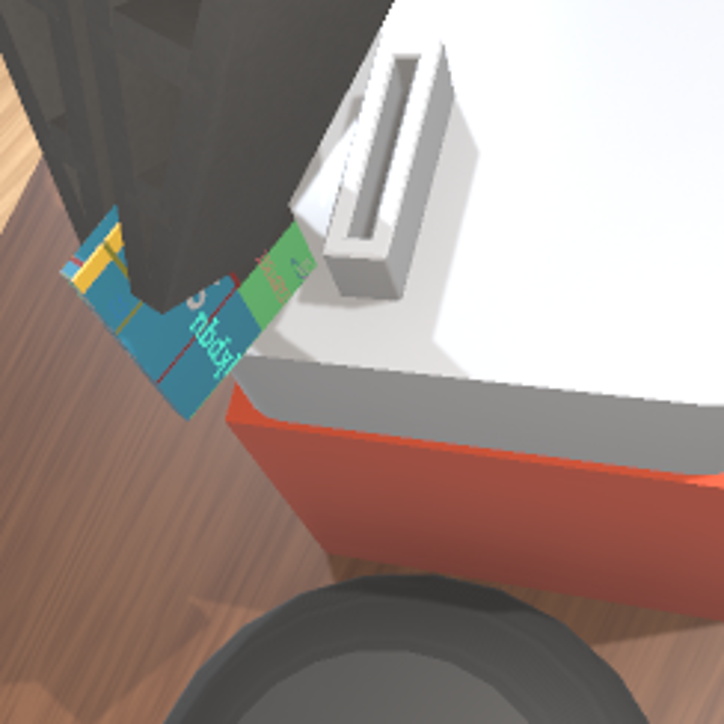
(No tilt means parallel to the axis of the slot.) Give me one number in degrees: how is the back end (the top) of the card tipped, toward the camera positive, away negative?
-2°
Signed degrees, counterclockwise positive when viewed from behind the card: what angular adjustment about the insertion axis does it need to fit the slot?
+26
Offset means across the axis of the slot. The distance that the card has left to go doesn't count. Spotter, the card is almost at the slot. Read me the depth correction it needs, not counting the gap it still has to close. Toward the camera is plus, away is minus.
-18.7 mm
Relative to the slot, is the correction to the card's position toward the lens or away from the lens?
Away from the lens
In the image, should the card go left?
No
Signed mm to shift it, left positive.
-24.1 mm
